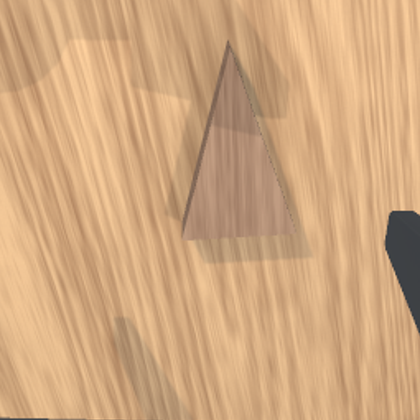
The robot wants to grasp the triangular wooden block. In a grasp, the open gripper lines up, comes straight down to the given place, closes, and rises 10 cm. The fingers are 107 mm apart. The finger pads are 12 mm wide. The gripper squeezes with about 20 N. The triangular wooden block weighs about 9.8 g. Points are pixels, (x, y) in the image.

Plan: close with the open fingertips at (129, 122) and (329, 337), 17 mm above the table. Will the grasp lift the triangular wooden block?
No.
